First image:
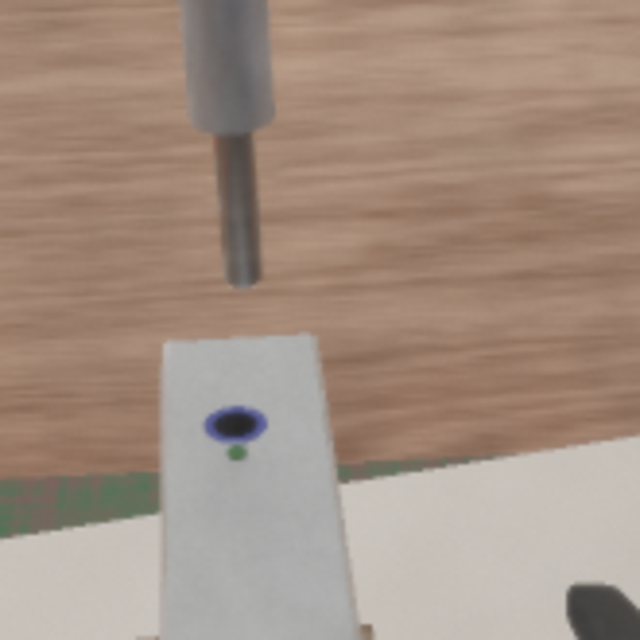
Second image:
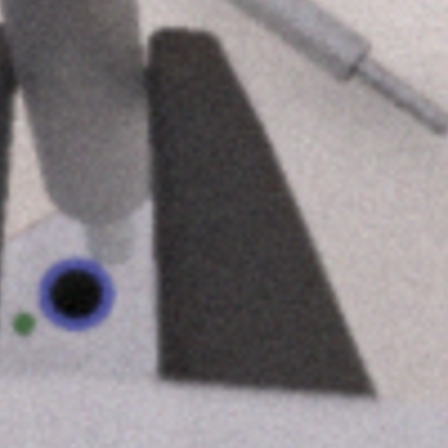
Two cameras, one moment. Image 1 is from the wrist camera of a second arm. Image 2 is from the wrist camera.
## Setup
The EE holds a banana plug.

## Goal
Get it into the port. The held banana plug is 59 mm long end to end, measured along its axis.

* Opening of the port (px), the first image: (235, 424)
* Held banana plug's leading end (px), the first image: (244, 281)
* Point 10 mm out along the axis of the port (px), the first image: (230, 340)
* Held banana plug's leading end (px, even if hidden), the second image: (111, 243)
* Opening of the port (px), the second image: (76, 294)
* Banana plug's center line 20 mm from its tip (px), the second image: (96, 162)
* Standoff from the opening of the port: 15.0 mm
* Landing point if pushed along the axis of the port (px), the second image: (113, 294)
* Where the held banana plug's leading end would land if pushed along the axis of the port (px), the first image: (250, 409)

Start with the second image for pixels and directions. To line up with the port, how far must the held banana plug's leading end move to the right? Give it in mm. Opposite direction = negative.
-3.1

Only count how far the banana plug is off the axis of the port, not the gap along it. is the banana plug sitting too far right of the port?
yes

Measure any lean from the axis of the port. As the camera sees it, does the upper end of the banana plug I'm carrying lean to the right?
No

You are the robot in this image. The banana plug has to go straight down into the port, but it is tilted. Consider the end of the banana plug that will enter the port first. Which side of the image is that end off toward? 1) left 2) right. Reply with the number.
2

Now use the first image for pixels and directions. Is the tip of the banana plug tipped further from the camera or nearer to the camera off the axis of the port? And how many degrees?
2° further

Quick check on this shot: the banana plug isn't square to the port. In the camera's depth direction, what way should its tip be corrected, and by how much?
Toward the camera, 2°
